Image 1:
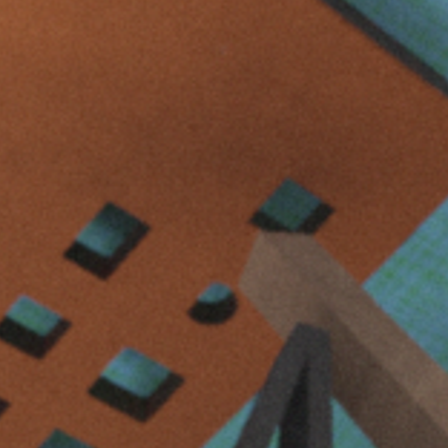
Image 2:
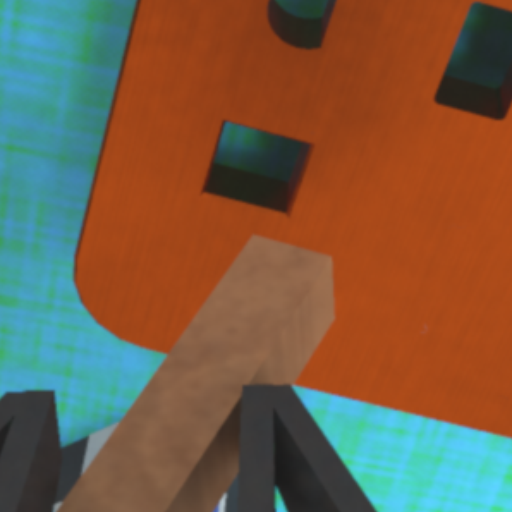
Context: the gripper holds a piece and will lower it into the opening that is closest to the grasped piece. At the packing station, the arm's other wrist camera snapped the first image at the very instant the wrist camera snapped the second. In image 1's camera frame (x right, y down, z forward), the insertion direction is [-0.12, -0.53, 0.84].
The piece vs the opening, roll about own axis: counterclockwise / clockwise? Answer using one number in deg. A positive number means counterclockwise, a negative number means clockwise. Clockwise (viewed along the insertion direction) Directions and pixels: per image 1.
17.5

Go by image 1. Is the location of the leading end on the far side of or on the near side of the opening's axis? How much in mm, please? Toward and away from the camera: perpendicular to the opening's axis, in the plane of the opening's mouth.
near side, 3.2 mm

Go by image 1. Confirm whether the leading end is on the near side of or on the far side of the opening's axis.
near side

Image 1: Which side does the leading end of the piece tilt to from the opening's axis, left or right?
left

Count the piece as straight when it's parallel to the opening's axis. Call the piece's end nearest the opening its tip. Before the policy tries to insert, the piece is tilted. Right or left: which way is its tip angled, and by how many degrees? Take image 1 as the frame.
Left, 24.1 degrees

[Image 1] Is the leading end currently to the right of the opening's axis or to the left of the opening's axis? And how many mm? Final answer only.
left, 2.7 mm

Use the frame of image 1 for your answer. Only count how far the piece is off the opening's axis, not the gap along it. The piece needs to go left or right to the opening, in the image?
Right

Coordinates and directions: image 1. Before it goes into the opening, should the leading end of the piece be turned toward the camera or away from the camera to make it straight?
away

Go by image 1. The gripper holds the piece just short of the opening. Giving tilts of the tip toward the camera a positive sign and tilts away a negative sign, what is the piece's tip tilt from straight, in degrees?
+4.8°

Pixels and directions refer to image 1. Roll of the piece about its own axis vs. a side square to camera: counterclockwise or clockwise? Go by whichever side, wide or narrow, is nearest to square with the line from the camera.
counterclockwise
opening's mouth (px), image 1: (292, 217)
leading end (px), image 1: (274, 260)
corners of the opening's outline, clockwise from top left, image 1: (287, 178), (336, 212), (296, 254), (247, 222)
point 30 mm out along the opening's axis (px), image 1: (313, 369)
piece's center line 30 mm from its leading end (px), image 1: (421, 421)
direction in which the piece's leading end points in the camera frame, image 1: [-0.52, -0.49, 0.70]
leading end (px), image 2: (294, 277)
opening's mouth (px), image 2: (256, 170)
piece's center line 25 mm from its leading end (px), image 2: (150, 493)
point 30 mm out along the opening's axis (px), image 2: (234, 387)
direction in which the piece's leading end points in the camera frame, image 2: [0.44, -0.67, 0.60]
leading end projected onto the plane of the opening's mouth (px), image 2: (300, 185)
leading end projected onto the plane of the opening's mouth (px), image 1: (267, 197)

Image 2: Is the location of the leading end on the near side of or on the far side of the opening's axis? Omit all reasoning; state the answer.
far side

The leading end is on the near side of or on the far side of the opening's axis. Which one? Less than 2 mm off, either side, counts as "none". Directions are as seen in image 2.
none
